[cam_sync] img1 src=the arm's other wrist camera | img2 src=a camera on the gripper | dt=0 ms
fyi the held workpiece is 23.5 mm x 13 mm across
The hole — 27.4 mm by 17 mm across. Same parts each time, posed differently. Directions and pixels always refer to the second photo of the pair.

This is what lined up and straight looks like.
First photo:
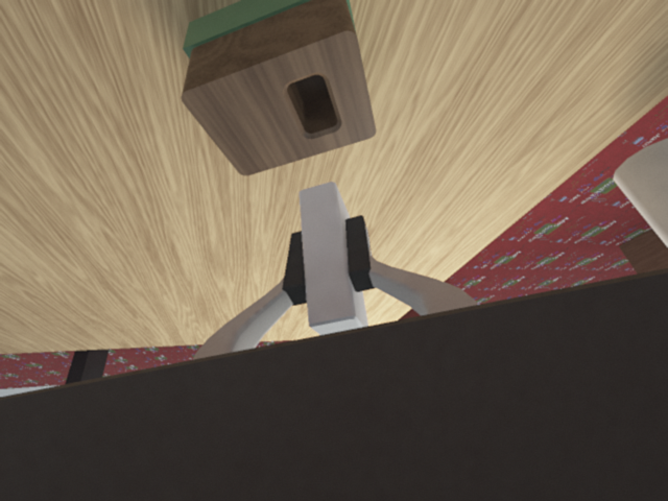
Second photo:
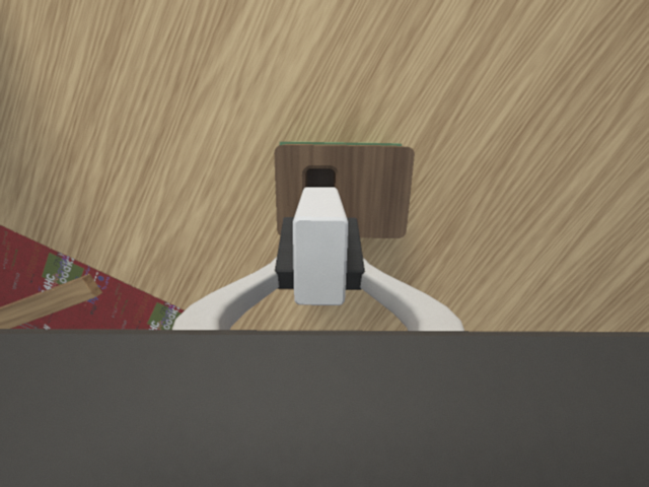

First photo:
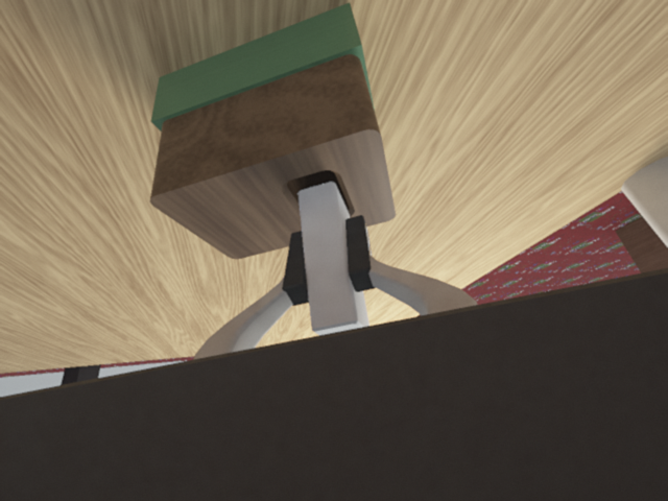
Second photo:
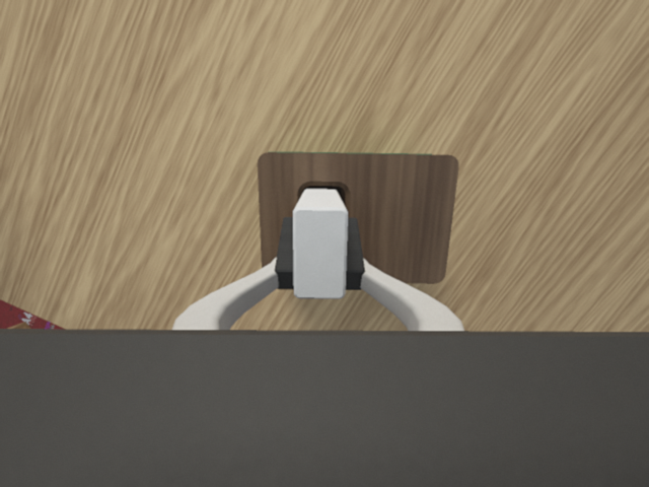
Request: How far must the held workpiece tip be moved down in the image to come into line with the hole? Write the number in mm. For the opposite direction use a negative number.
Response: 0.9
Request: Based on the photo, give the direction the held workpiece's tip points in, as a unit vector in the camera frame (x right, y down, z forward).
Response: [-0.01, -0.26, 0.96]

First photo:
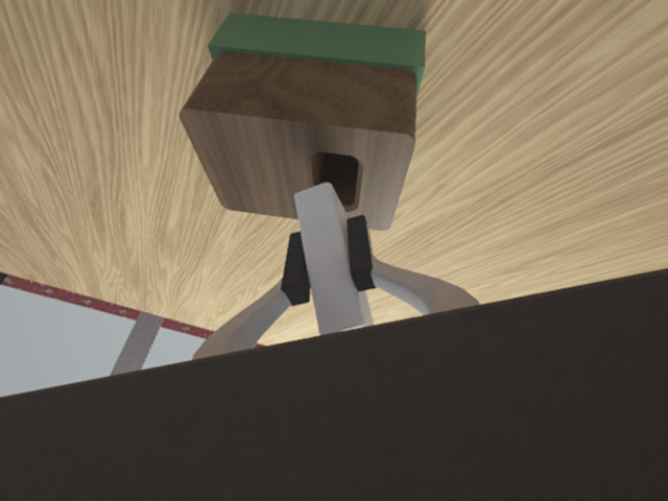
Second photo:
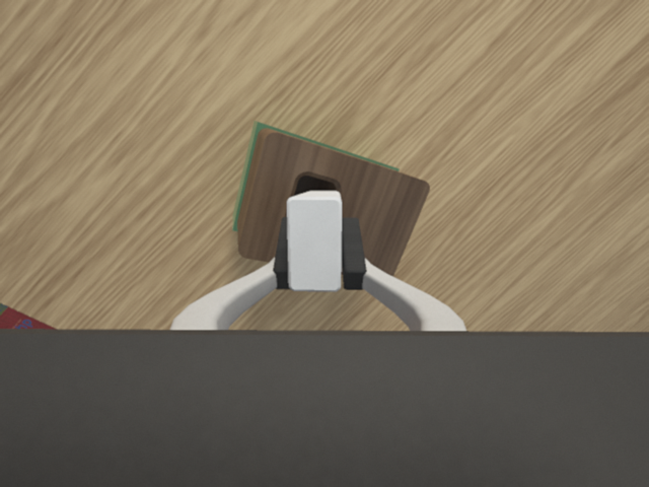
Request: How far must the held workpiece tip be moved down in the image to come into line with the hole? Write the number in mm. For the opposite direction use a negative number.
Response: -1.4
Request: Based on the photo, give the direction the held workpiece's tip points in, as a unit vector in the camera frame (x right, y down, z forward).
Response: [0.04, -0.20, 0.98]

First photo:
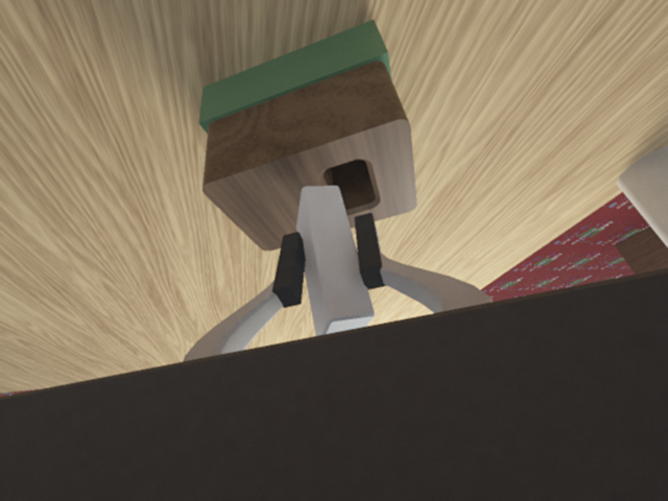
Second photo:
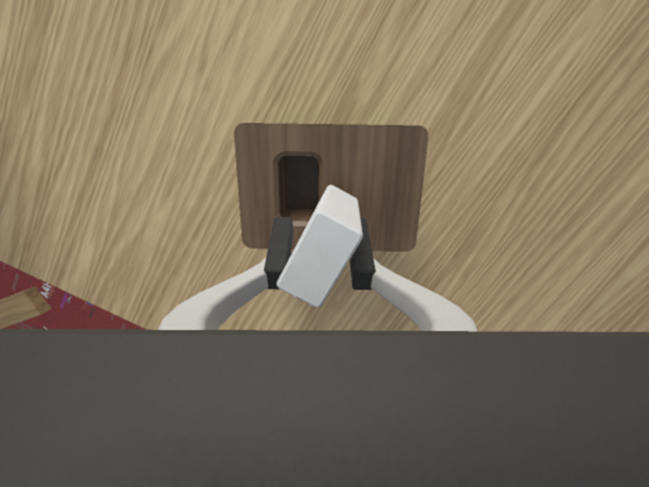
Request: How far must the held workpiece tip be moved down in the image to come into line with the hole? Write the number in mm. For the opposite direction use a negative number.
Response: -9.2
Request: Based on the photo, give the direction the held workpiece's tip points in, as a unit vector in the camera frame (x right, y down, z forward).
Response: [0.08, -0.31, 0.95]

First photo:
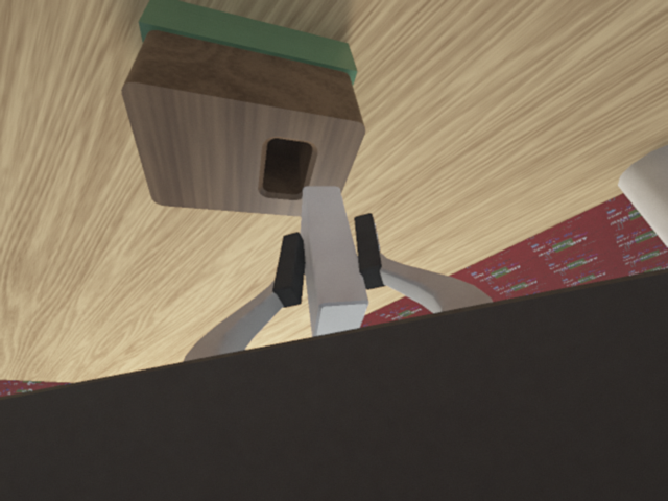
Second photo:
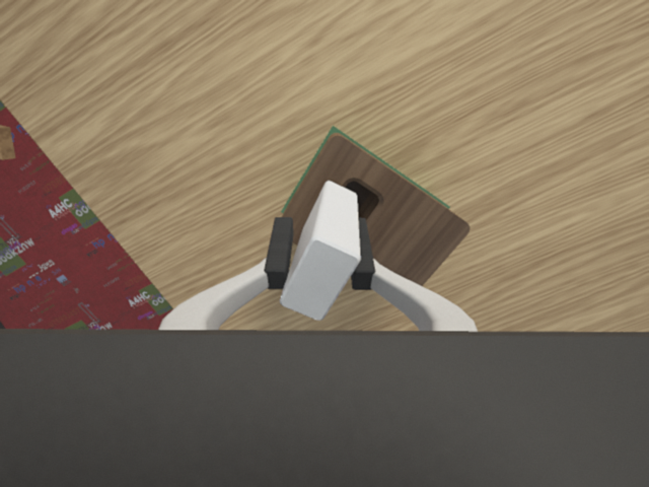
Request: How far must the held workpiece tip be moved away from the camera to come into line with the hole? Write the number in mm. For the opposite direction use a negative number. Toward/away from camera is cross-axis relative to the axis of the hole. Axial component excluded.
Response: 7.2
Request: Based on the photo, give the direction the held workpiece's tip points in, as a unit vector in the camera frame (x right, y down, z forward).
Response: [0.08, -0.46, 0.88]
